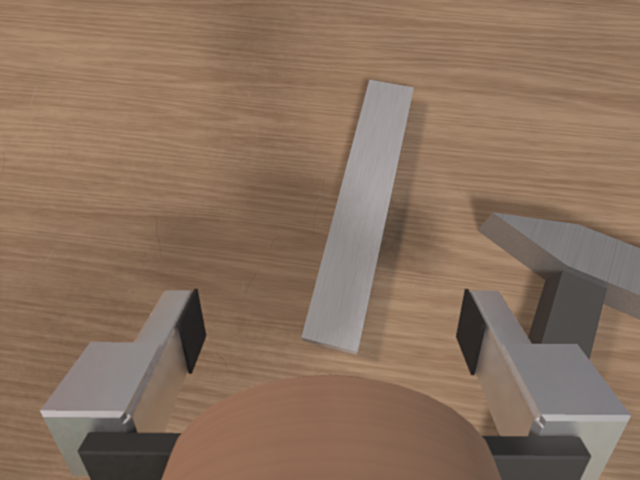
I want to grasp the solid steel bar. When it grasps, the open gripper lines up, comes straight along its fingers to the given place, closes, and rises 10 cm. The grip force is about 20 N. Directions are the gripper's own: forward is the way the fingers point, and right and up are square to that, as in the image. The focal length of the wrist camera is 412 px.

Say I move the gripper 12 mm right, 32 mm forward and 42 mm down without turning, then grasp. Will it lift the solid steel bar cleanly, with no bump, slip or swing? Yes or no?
No

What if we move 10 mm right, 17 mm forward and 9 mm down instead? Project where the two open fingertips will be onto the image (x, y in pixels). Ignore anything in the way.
(240, 303) and (469, 303)

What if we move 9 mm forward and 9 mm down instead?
(211, 315) and (450, 315)

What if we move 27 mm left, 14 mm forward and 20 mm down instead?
(156, 329) and (379, 330)
